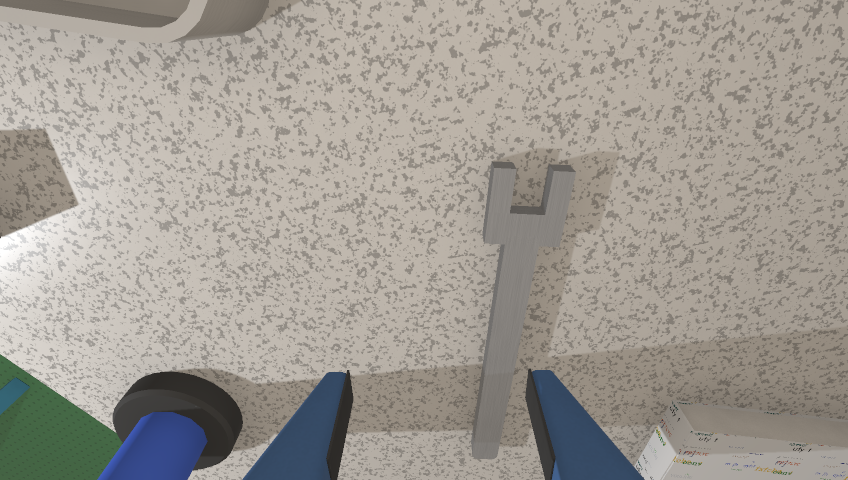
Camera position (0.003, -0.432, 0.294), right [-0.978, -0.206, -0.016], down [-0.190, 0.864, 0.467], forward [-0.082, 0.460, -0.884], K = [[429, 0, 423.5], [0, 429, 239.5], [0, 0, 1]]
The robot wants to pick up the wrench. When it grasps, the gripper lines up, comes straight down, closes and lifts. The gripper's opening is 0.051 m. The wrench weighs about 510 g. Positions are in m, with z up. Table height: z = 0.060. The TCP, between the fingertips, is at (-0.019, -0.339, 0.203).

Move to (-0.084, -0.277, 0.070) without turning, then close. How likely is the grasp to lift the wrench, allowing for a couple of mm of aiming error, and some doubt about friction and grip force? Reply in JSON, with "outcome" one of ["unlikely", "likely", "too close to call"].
{"outcome": "too close to call"}

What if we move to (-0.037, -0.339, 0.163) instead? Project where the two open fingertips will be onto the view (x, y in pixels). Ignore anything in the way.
(414, 310) and (549, 308)

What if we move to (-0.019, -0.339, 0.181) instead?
(362, 334) and (513, 332)

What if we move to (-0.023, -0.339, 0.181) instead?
(374, 335) and (525, 334)

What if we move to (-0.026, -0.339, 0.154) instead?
(388, 292) and (518, 290)

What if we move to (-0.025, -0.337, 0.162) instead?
(382, 306) and (517, 304)

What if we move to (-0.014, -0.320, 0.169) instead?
(344, 350) and (478, 348)

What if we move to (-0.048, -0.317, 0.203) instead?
(429, 448) and (589, 447)

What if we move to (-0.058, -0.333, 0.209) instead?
(475, 435) and (650, 434)
